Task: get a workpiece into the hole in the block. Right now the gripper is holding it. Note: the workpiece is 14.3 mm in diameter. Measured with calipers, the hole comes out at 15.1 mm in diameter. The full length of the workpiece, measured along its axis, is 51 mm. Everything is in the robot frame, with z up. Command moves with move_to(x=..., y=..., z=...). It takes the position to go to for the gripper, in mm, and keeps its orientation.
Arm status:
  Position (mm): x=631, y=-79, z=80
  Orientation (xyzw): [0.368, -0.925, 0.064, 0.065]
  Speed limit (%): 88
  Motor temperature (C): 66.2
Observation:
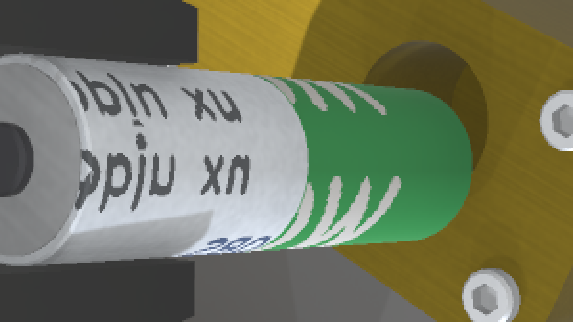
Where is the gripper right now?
x=631, y=-79, z=80
